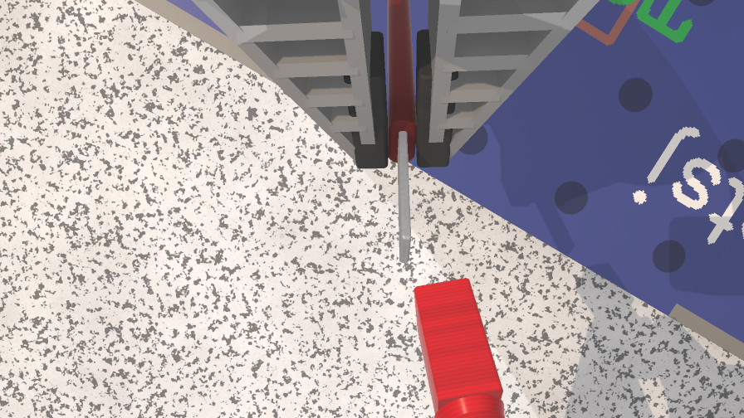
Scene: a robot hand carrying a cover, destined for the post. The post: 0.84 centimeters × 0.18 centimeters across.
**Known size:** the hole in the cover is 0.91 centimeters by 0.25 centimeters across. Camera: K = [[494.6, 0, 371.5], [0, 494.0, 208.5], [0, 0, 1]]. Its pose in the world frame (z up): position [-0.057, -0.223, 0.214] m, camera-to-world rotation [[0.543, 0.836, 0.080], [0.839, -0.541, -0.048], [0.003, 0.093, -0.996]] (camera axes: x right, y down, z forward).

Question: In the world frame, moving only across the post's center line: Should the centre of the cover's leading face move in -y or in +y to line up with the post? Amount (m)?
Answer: -y, 0.004 m

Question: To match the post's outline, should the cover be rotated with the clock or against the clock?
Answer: with

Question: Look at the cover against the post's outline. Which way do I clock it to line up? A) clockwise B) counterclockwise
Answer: A

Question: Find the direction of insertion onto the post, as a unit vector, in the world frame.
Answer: [-0.58, 0.40, -0.71]

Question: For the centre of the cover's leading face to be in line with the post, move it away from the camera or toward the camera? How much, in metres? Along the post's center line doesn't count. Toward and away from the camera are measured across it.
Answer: Toward, 0.003 m

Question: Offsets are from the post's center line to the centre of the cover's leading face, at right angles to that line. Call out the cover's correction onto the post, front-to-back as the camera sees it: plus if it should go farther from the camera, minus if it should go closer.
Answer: -3 mm

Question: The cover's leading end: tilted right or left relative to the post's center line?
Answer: Left

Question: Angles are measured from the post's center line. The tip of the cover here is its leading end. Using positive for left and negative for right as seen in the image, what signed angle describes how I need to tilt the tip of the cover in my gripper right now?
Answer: -8.6°

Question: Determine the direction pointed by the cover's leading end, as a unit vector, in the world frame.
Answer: [-0.65, 0.27, -0.71]

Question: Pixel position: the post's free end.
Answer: (405, 251)

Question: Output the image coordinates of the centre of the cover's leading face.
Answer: (441, 304)

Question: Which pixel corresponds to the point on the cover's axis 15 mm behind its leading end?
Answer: (462, 388)

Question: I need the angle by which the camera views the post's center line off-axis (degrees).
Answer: 55.0 degrees

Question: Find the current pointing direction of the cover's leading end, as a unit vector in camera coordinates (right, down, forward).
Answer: [-0.13, -0.75, 0.65]

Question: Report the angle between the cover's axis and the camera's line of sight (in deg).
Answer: 62.1 degrees

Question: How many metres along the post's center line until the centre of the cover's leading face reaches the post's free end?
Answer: 0.009 m

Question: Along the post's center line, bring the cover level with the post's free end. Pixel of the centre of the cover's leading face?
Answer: (437, 260)
